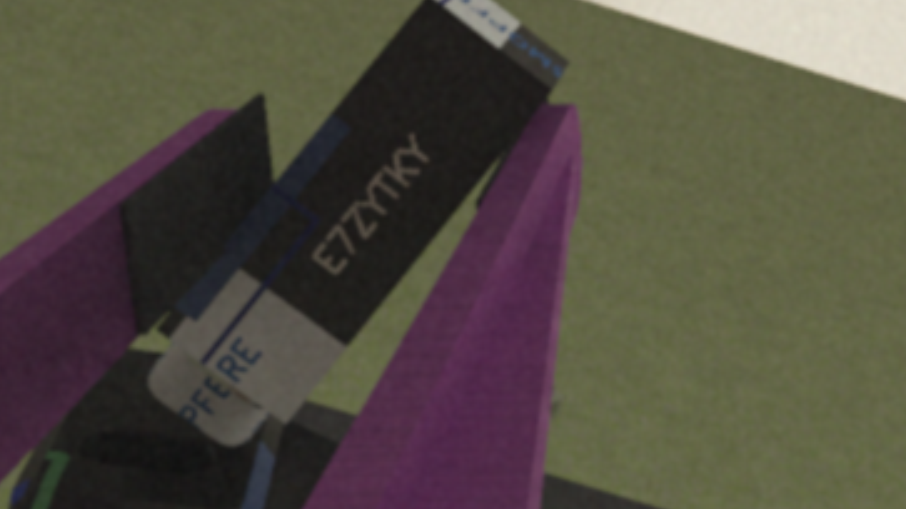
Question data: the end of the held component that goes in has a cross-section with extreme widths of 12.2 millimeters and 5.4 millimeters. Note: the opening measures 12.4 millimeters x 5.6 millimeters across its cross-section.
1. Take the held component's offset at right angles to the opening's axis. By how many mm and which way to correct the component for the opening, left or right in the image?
3.7 mm left

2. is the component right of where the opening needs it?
yes

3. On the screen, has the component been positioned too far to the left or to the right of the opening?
It has been positioned too far to the right.

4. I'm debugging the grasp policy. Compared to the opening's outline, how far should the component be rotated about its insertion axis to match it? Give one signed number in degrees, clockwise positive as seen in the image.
-13°

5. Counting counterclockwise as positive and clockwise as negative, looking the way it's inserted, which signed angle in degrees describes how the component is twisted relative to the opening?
-13°

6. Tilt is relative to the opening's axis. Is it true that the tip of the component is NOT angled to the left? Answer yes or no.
no

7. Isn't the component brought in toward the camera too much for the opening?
No
